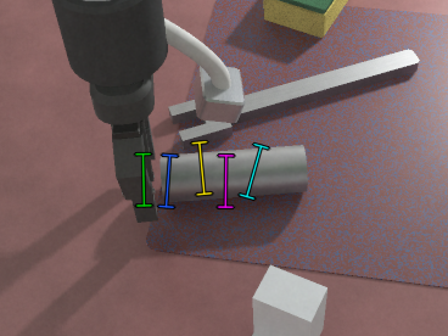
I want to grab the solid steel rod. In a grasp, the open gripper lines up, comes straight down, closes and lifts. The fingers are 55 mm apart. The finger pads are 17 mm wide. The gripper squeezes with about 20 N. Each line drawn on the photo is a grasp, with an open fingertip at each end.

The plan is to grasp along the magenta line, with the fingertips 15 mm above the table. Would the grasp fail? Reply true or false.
false
